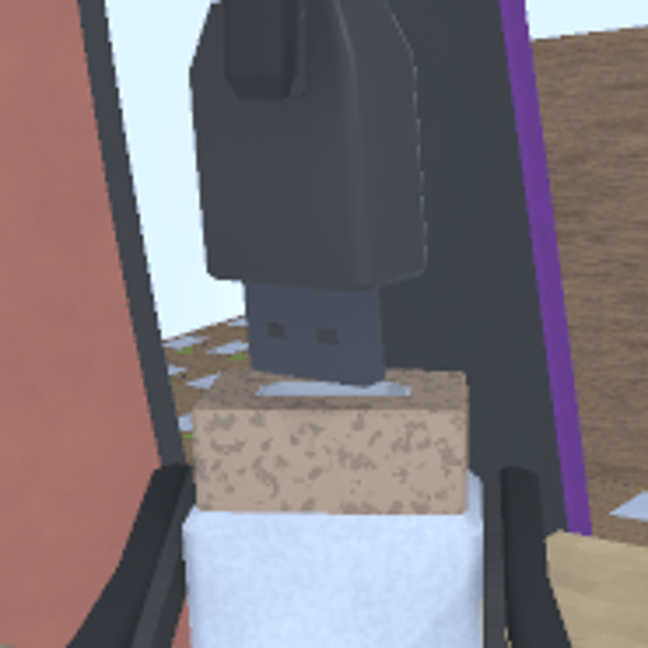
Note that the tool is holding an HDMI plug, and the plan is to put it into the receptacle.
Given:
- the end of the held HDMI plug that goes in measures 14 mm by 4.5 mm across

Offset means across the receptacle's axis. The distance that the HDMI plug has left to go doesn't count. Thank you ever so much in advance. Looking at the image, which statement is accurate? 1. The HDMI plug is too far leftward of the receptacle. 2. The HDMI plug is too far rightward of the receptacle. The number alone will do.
1

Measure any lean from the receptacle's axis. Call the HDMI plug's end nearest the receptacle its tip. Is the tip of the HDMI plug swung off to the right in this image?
Yes.

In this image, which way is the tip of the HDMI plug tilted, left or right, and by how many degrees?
Right, 4 degrees

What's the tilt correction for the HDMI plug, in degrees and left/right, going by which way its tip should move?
4° left

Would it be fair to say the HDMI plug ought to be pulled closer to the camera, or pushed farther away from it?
pushed
